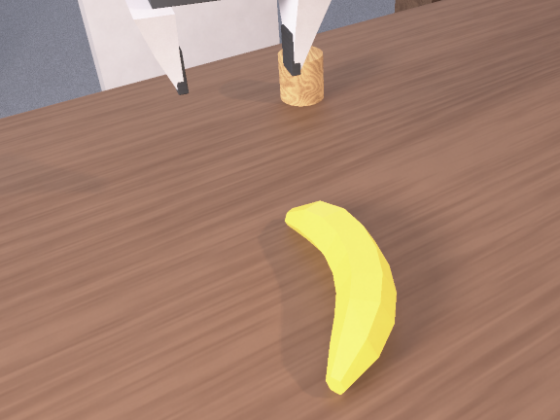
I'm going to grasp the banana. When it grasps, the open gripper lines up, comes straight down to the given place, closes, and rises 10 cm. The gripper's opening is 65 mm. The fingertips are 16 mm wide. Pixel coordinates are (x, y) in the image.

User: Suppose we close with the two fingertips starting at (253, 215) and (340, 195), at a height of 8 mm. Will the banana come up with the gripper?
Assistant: No
